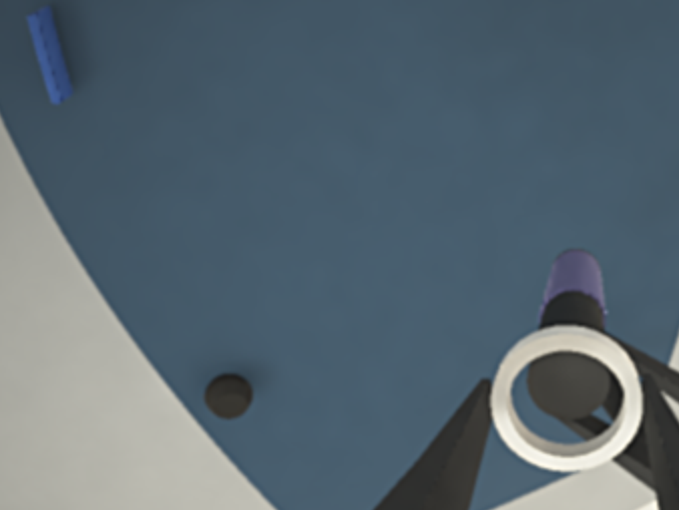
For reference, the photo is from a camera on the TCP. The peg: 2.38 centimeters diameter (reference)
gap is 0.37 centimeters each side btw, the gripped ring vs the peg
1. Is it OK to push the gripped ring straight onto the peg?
Yes. It's lined up and straight, so slide it straight on.
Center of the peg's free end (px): [568, 382]
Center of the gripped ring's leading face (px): [567, 394]
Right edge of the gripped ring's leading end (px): [639, 399]
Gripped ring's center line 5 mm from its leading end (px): [566, 402]
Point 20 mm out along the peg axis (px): [565, 414]
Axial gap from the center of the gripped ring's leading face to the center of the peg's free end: 0.008 m
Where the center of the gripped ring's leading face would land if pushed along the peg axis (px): [568, 383]
